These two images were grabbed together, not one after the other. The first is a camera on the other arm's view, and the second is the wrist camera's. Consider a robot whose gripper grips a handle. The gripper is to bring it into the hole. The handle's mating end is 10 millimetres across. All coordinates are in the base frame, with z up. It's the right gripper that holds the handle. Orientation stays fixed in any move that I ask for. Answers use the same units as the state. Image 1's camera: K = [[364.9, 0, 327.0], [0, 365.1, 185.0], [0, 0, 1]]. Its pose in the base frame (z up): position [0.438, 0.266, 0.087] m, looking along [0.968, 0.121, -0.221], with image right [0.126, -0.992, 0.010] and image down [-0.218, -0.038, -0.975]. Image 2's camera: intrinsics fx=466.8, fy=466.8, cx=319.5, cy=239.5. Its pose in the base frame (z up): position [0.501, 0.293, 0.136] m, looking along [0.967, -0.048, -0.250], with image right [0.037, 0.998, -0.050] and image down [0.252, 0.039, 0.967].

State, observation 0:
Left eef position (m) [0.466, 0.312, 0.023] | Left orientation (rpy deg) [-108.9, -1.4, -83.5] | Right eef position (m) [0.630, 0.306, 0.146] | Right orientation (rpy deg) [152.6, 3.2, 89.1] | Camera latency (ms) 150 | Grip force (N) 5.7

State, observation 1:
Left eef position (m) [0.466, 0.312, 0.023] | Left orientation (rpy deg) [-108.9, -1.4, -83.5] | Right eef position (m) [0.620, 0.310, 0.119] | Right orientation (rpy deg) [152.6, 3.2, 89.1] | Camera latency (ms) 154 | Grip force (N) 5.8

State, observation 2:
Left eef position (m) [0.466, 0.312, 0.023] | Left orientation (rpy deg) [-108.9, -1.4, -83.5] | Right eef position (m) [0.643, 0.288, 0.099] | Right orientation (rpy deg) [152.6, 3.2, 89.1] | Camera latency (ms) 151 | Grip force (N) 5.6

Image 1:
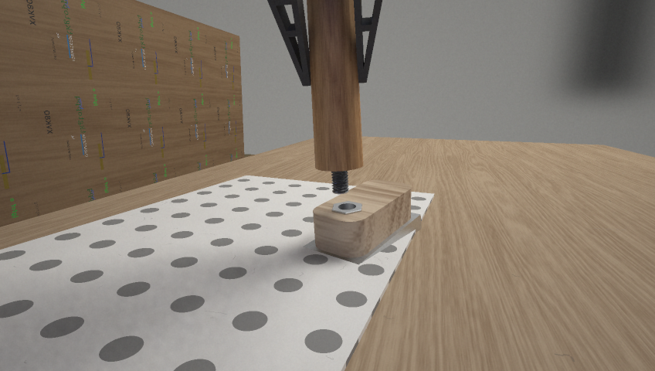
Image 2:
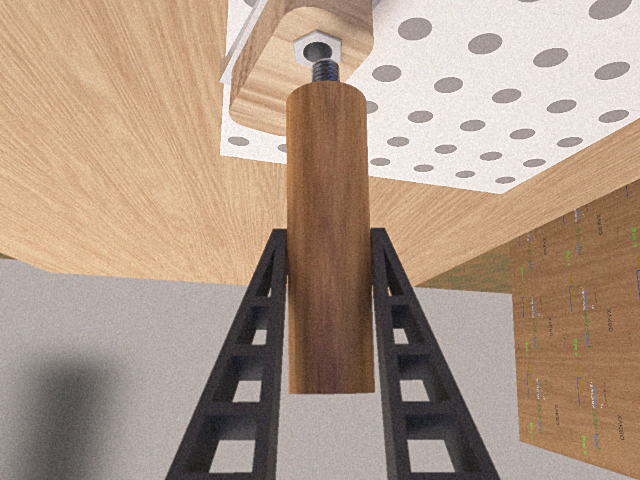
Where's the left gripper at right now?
[0.466, 0.312, 0.023]
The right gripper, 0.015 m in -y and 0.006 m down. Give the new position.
[0.643, 0.273, 0.093]
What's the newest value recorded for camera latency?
151 ms
